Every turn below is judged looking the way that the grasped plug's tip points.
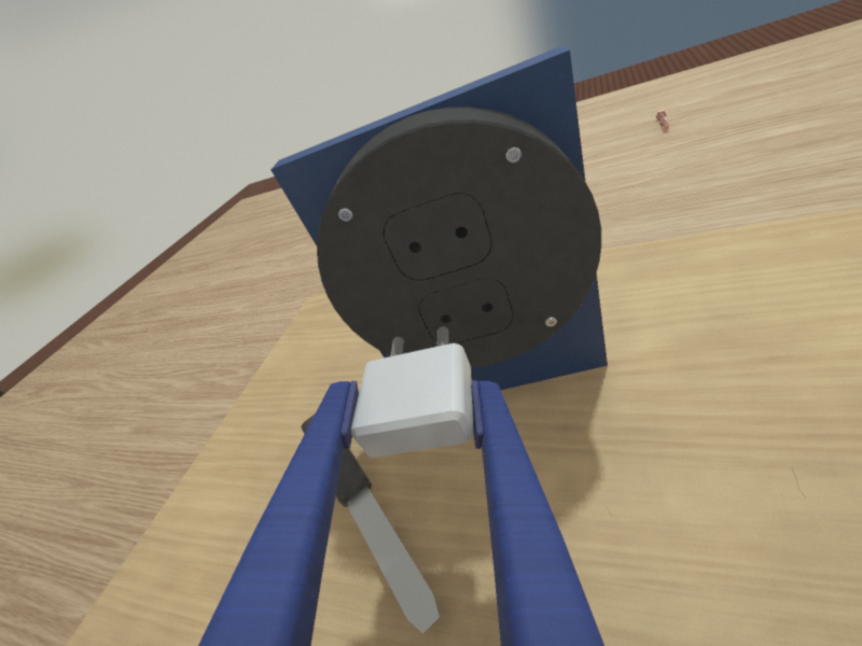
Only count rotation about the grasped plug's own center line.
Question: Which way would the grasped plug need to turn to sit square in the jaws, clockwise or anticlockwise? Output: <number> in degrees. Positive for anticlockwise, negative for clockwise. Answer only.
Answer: -19
